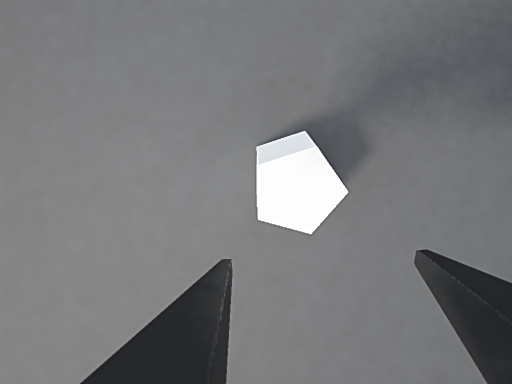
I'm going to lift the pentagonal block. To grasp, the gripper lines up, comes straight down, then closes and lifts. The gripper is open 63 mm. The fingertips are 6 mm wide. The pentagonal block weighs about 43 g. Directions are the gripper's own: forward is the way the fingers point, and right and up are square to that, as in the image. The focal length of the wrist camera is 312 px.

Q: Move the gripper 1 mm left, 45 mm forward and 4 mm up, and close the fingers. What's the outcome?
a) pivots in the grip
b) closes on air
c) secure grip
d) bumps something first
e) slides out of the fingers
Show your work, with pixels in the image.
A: Open fingertips: (233, 200) and (367, 193)
Their height above the table: 39 mm
Way in: clear.
Between the pads: nothing. They close 5 mm short of it.
Answer: b

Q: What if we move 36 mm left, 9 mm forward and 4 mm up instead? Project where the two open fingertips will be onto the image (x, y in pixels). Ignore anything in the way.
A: (135, 246) and (307, 238)

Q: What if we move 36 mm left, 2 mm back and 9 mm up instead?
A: (121, 251) and (312, 242)

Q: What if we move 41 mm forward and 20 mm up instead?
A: (233, 170) and (377, 163)

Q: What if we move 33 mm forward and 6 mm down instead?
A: (237, 231) and (377, 225)

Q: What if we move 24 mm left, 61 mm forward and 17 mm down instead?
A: (196, 225) and (312, 220)

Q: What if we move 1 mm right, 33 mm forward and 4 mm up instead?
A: (238, 212) and (382, 205)

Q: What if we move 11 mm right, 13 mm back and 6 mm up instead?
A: (264, 273) and (475, 263)
